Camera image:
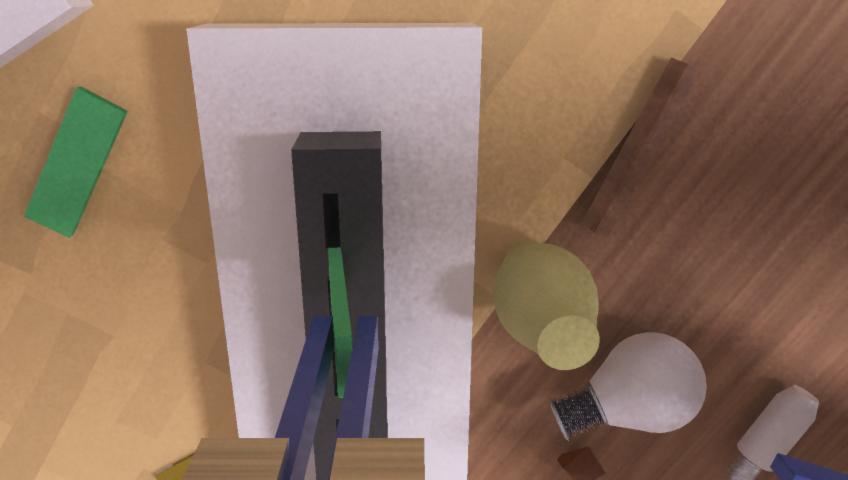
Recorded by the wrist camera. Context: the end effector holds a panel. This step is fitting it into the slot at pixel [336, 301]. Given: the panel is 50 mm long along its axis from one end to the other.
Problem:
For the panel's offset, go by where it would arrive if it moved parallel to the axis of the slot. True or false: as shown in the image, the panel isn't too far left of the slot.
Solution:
False

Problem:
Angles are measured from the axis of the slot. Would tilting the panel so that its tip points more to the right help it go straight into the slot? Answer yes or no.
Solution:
yes

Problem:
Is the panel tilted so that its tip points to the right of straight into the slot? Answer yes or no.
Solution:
no

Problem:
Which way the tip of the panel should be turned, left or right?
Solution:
It should be turned to the right.

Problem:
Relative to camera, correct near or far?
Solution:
Far
